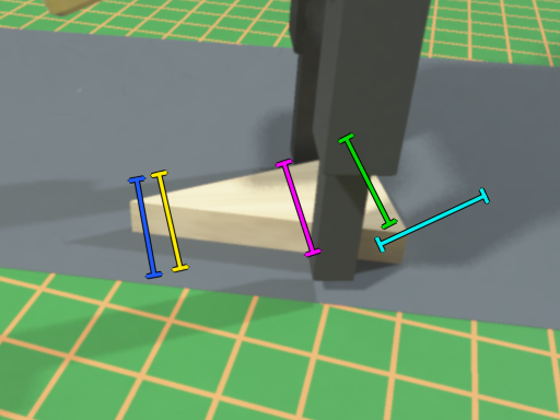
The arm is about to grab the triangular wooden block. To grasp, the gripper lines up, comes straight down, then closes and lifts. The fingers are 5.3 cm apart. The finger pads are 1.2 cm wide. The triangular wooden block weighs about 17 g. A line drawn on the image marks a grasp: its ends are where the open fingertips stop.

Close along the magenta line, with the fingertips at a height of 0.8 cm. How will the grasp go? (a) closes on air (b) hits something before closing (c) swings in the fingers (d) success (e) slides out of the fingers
d
